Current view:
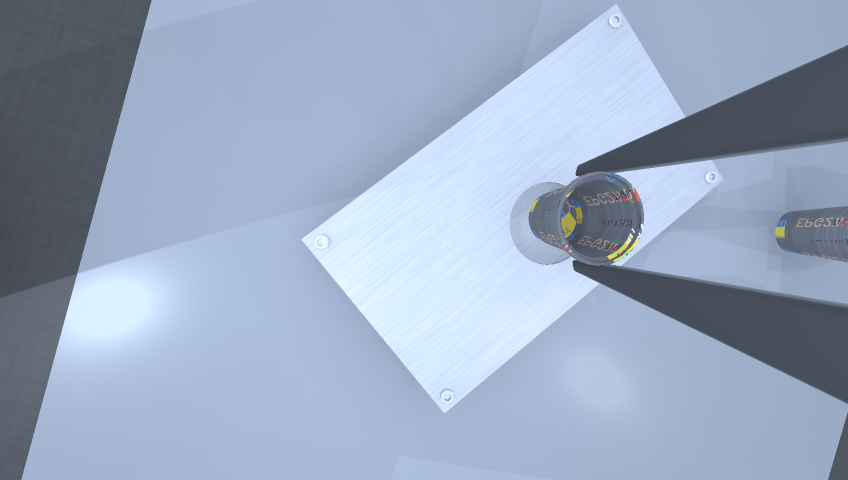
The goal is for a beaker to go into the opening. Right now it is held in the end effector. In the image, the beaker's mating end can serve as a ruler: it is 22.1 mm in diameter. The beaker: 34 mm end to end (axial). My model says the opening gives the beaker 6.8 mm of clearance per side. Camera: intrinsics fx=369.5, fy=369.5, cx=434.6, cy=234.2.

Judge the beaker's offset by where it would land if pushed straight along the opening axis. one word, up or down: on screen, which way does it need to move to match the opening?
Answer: down
